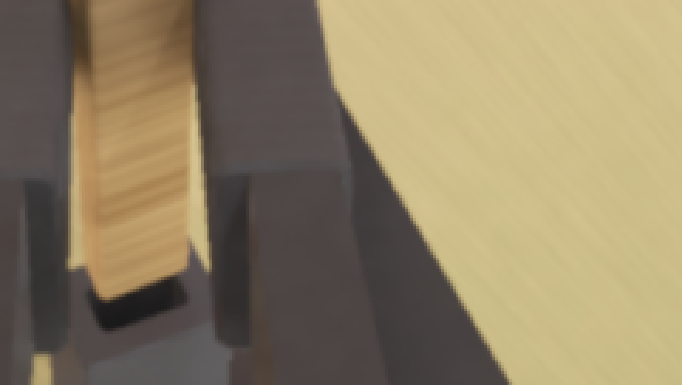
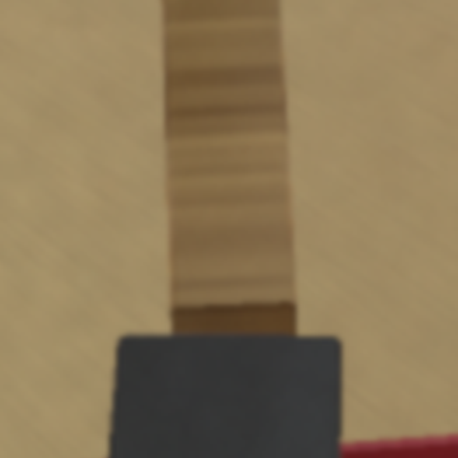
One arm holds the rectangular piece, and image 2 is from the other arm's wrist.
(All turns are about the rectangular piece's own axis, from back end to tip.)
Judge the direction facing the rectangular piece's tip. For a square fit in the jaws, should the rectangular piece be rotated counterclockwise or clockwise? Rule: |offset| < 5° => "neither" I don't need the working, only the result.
counterclockwise

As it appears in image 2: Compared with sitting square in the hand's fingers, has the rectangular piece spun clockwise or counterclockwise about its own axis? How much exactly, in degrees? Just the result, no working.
21° clockwise

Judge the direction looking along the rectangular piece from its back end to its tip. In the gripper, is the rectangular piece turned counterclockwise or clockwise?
counterclockwise

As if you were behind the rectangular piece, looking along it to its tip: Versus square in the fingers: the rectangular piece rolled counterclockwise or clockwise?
counterclockwise

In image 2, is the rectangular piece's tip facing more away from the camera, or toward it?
toward
